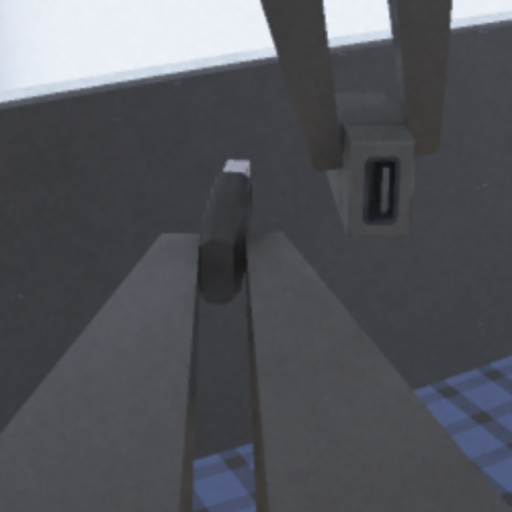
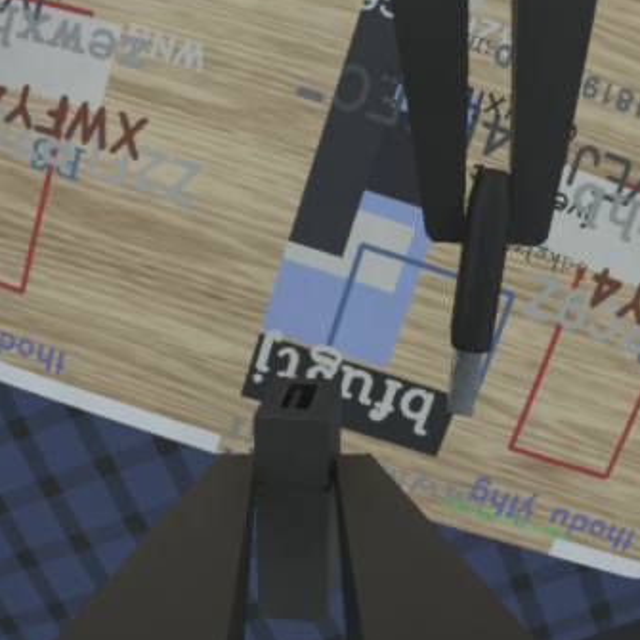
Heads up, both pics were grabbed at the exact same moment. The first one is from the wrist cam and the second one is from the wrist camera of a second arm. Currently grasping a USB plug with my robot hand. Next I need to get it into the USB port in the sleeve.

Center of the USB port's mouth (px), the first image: (381, 191)
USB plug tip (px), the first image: (238, 188)
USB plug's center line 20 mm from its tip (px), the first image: (229, 224)
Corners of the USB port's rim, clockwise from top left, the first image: (370, 161), (395, 161), (392, 220), (367, 220)
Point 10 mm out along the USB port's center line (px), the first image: (389, 208)
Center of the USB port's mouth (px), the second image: (299, 395)
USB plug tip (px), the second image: (459, 403)
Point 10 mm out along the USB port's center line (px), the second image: (299, 343)
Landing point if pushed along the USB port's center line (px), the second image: (459, 404)
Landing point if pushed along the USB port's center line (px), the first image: (238, 187)
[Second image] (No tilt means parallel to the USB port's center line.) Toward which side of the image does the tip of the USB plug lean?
Left
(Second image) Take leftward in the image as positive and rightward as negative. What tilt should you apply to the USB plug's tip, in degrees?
-6°
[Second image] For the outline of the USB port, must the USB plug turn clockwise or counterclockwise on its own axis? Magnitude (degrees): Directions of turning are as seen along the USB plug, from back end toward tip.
0°
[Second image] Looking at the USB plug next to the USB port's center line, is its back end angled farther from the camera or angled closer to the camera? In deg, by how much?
0°
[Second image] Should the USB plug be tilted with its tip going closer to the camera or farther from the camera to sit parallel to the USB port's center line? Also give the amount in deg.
0°
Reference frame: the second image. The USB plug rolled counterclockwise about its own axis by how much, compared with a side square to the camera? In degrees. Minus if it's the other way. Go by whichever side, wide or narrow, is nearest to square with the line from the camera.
4
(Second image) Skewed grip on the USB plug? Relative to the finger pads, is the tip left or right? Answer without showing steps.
Left
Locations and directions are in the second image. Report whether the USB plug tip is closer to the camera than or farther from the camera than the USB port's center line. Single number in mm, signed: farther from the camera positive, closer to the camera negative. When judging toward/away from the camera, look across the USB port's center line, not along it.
-2.7
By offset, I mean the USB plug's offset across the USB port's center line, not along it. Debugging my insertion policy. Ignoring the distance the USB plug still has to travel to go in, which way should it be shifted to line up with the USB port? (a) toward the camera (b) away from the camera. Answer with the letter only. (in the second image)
b
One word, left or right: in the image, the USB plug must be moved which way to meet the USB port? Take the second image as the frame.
left
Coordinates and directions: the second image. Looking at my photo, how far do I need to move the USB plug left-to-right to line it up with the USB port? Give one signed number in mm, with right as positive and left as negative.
-29.1 mm
